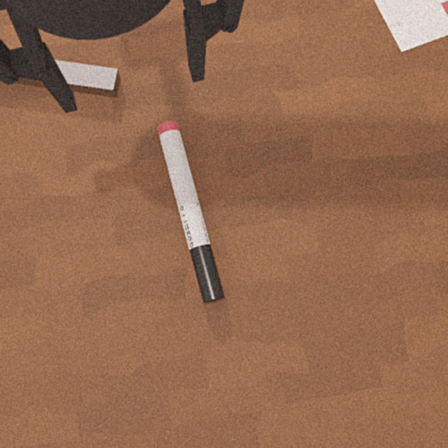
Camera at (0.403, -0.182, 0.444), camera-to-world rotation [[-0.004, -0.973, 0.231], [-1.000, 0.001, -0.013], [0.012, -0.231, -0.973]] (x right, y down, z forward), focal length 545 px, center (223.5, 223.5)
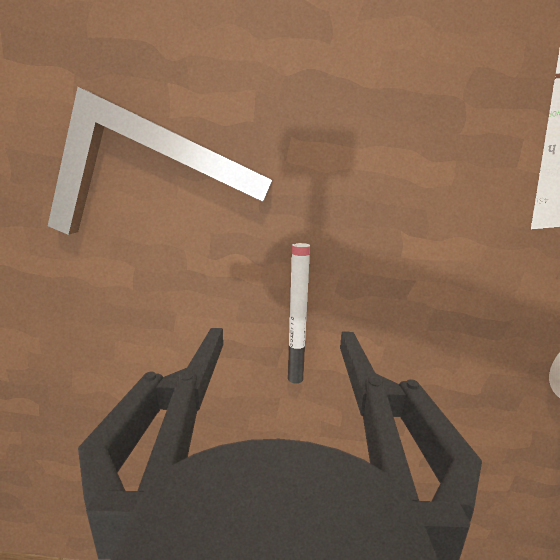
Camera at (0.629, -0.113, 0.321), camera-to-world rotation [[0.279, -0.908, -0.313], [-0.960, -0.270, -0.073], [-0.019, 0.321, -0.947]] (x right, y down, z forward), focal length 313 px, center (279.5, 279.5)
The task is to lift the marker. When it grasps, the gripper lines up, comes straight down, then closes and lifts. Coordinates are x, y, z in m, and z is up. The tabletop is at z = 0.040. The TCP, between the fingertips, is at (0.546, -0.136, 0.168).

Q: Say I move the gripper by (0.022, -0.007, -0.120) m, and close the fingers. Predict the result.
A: It's held firmly, and lifts cleanly.
